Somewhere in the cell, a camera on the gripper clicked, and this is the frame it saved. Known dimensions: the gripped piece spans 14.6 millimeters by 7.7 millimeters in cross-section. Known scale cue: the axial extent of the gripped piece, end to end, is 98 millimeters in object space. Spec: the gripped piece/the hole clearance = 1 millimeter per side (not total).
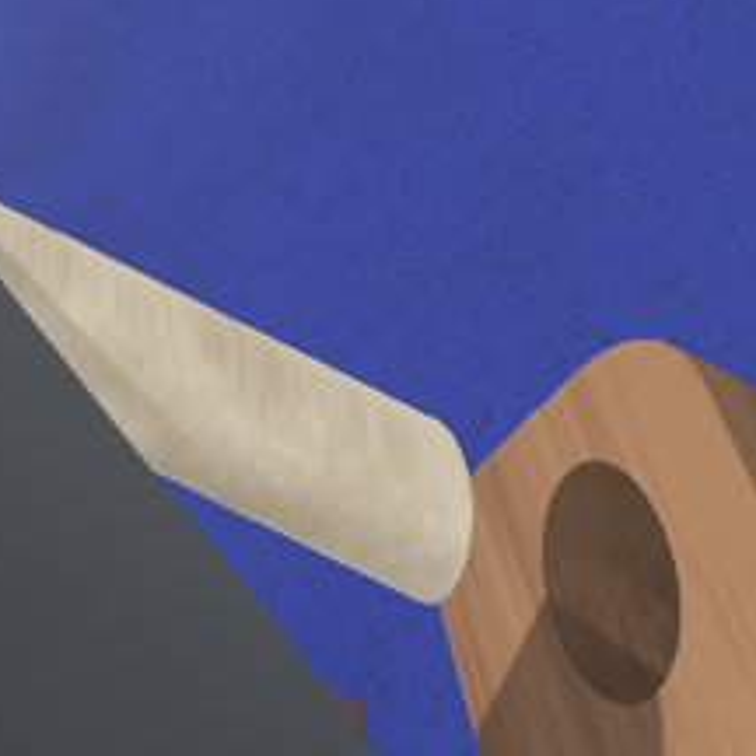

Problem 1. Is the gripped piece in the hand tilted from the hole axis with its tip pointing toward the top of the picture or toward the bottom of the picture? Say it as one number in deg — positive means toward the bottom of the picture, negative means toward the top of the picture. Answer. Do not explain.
1
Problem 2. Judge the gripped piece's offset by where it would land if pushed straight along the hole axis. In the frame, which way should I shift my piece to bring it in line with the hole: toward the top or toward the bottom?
top
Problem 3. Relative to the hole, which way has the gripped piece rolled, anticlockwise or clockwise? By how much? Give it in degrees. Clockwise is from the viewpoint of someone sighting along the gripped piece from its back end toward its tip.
8° anticlockwise
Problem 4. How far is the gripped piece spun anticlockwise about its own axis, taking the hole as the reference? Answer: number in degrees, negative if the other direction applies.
8
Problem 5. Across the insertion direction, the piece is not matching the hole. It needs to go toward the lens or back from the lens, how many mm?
Back from the lens, 1 mm.
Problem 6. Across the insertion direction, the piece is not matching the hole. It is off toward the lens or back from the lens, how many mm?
Toward the lens, 1 mm.
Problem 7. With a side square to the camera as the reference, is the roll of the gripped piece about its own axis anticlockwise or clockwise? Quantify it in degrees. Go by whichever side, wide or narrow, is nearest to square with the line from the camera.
28° clockwise
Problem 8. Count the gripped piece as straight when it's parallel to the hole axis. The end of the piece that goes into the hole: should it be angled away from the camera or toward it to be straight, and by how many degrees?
Away from the camera, 8°
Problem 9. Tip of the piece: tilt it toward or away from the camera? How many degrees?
Away, 8°
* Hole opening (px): (607,576)
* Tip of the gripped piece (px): (426,506)
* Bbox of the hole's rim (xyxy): [542, 460, 680, 704]
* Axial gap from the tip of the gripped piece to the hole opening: 13 mm
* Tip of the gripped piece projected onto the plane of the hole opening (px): (614,594)
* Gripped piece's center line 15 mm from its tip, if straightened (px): (206,403)
